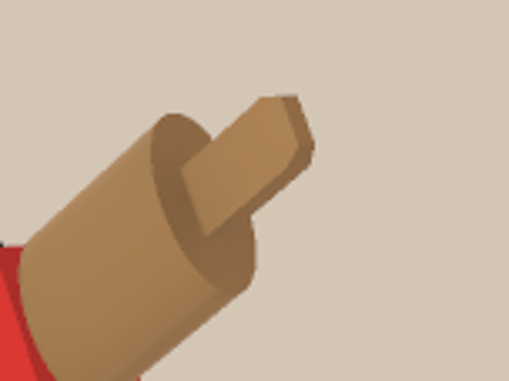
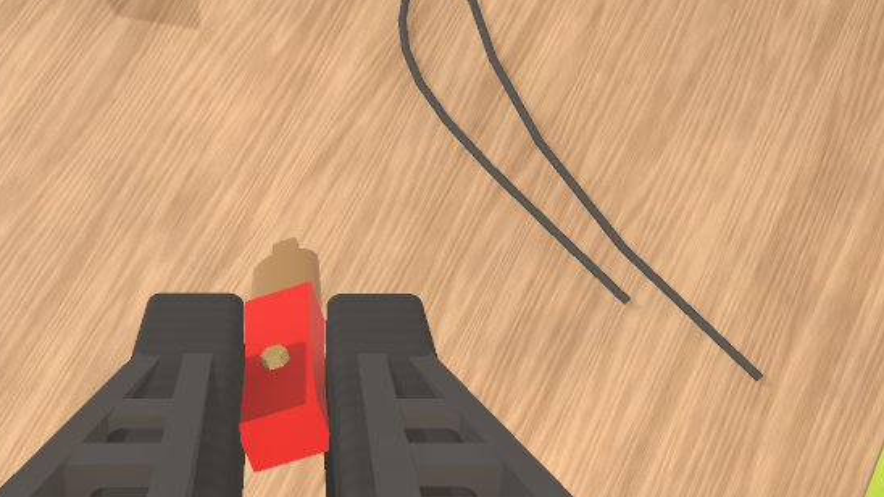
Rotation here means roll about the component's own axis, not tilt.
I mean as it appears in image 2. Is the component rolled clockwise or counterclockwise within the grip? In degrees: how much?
Counterclockwise, 20 degrees
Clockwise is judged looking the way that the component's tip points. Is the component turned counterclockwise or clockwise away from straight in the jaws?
Counterclockwise
